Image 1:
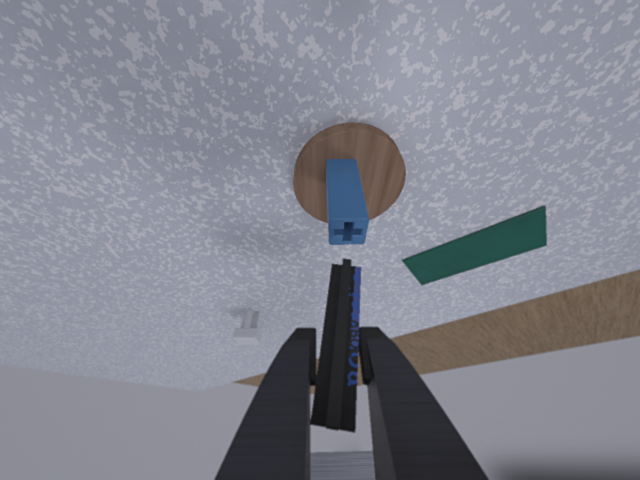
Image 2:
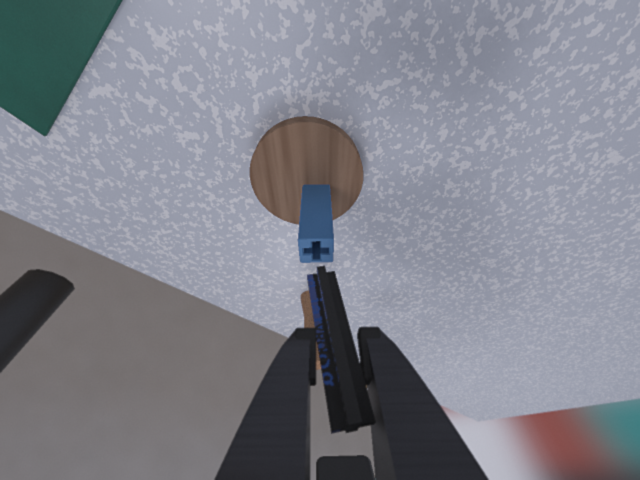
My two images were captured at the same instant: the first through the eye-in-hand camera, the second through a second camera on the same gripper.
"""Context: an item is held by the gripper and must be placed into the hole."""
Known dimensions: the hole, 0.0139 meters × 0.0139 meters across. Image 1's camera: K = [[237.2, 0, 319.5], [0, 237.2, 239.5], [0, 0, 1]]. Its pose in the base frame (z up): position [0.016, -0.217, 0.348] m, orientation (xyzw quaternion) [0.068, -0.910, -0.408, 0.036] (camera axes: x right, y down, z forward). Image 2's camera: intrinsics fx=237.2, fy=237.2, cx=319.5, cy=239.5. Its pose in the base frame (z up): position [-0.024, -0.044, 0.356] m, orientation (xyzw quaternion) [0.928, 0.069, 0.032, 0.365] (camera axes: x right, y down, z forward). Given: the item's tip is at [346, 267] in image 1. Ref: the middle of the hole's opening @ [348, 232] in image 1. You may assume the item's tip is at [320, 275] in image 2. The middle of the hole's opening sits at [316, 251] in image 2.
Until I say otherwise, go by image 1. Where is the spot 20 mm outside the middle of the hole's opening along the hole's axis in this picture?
[352, 265]

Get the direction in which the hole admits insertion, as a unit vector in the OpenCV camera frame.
[-0.01, -0.75, 0.66]

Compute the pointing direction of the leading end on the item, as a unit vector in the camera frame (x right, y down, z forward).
[0.14, -0.74, 0.65]

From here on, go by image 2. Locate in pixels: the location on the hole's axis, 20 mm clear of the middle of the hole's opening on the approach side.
[316, 281]

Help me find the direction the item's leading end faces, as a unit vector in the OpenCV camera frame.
[-0.16, -0.67, 0.73]

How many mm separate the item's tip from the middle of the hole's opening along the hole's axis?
19 mm

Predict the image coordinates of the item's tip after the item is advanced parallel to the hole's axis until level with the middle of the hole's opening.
[320, 247]

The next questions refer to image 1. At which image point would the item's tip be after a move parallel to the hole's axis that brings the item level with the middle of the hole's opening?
[343, 237]

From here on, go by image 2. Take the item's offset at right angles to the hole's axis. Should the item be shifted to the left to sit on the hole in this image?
Yes

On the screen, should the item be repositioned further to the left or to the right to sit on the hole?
It should be repositioned further to the left.

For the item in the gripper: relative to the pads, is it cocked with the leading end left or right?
Left

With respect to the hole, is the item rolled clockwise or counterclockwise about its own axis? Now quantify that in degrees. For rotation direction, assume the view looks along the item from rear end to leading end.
0.0°

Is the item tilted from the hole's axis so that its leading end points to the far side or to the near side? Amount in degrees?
Far side, 0.4°

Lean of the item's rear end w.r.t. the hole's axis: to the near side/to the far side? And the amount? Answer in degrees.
Near side, 0.4°

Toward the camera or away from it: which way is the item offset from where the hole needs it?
Toward

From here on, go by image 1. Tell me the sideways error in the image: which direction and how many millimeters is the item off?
Left, 3 mm
